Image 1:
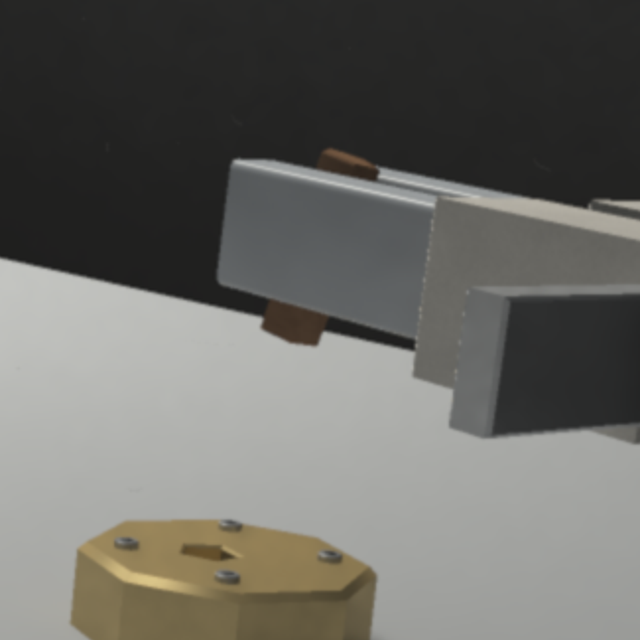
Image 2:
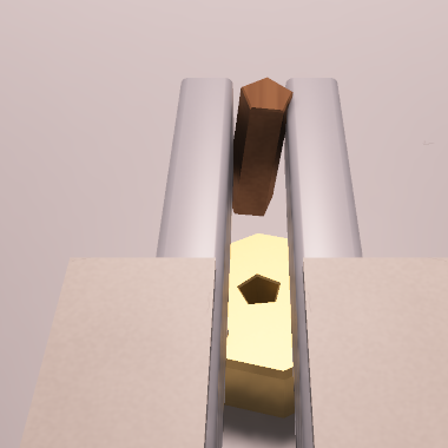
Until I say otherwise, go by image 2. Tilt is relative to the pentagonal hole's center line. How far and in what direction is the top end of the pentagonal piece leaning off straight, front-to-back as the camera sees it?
12° toward the camera
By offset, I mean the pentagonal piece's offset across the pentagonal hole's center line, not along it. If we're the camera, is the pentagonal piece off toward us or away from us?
toward us
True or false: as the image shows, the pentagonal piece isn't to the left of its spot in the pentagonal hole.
False
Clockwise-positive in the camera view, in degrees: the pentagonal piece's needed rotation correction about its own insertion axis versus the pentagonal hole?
-7°
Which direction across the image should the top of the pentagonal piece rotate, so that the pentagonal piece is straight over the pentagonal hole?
Left
